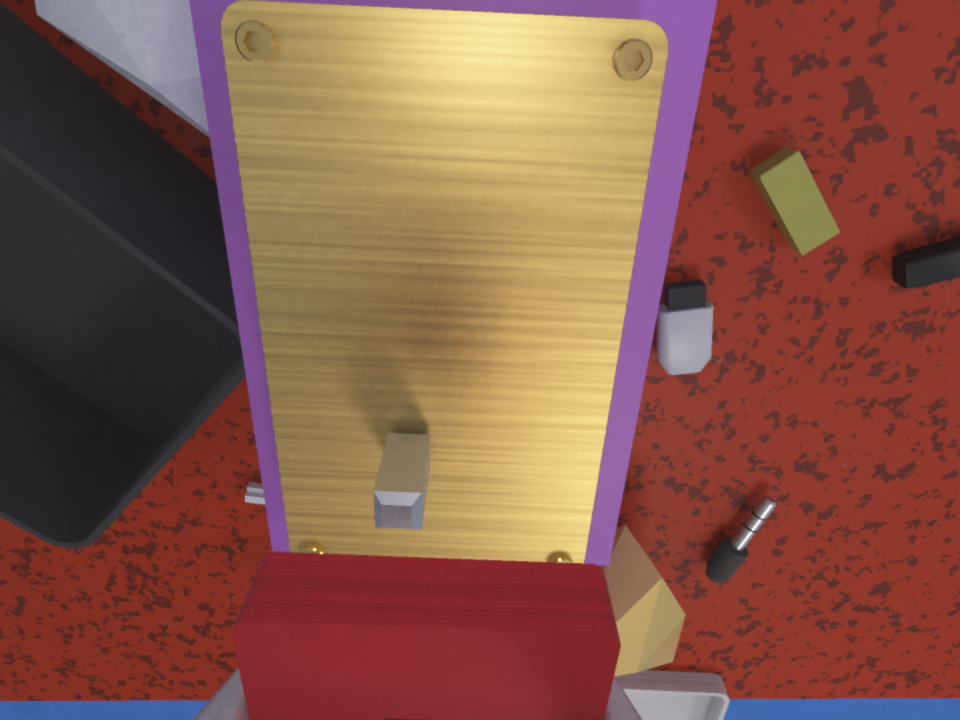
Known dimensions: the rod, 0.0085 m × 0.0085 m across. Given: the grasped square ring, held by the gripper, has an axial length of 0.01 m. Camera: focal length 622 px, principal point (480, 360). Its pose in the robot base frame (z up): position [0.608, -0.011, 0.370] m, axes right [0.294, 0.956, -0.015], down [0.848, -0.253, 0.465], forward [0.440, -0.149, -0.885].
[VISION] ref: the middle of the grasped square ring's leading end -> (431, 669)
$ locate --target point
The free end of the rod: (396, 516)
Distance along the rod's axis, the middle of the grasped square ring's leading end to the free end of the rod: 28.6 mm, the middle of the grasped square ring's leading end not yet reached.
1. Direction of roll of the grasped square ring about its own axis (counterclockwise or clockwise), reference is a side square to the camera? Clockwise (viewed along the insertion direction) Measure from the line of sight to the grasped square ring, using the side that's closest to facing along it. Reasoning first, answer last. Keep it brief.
Across its leading end, its midline runs from (277, 664) to (584, 674)
Square to the camera, that would run from (276, 660) to (584, 678)
So it's rolled about 2° counterclockwise
So: counterclockwise
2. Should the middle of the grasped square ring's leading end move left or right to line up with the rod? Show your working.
Leading end at (431, 669), rod at (396, 516)
Gap along the axis ≈ 28.6 mm
Pushed straight on, it lands at (445, 524)
Its miss has a component of 49.2 px right
Scale that way ≈ 5.63 px/mm
Offset = 49.2 / 5.63 = 8.7 mm
So: left
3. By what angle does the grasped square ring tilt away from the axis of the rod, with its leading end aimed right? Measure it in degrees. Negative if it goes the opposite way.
-1
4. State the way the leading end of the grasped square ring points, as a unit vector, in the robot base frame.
[0.00, -0.01, -1.00]
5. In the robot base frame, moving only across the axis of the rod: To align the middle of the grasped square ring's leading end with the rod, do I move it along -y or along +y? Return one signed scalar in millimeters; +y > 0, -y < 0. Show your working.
Move right ≈ -8.7 mm, along [0.44, 0.90, 0.00]
Move farther from the camera ≈ -0.3 mm, along [0.90, -0.44, 0.00]
y: -8.7 × 0.9 + -0.3 × -0.44 = -7.7 mm
So: -7.7
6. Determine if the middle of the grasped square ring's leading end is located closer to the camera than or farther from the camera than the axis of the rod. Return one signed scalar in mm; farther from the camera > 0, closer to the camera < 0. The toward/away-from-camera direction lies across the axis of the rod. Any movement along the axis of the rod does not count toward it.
0.3
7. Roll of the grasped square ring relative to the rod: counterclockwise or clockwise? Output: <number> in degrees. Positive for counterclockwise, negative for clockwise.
0
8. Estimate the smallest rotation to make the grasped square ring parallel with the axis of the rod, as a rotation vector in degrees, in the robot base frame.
[1, 0, 0]
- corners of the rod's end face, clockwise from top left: (381, 504), (411, 505), (411, 528), (382, 527)
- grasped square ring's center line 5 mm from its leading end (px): (429, 703)
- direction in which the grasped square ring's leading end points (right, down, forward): [0.00, -0.46, 0.89]
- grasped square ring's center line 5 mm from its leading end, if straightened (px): (428, 703)
